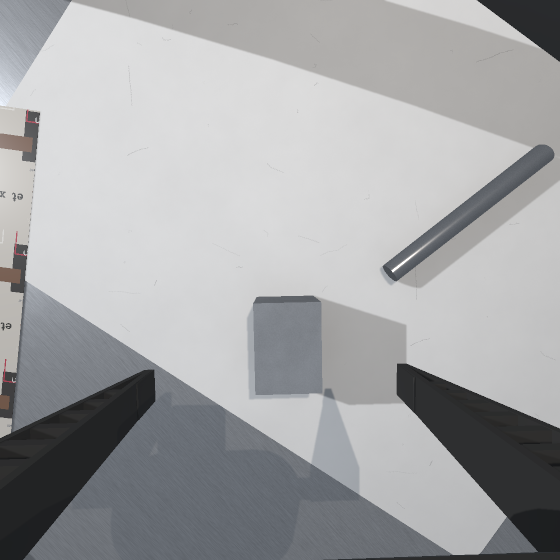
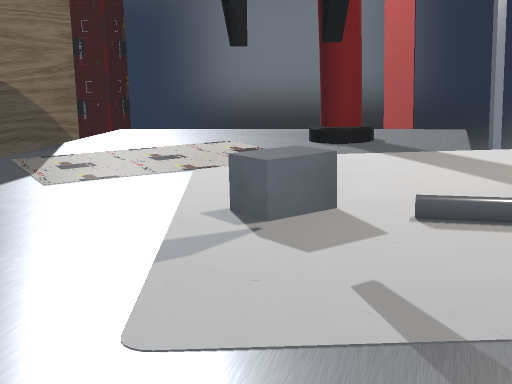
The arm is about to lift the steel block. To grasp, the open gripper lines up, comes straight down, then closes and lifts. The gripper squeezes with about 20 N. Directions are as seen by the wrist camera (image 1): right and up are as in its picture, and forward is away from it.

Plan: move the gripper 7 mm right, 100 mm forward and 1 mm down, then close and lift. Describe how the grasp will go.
It's held firmly, and lifts cleanly.

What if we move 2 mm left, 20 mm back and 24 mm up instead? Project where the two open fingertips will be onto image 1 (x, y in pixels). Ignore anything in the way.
[129, 339] and [411, 333]

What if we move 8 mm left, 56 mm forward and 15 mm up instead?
[178, 331] and [349, 327]

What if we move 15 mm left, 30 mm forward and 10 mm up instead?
[151, 347] and [348, 343]

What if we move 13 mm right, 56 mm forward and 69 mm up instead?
[212, 245] and [383, 242]

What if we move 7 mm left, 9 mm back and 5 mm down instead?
[128, 404] and [387, 398]

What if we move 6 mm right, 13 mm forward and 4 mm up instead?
[177, 367] and [398, 362]

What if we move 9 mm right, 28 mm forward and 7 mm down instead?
[193, 380] and [392, 375]

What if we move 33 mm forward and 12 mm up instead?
[179, 343] and [373, 339]
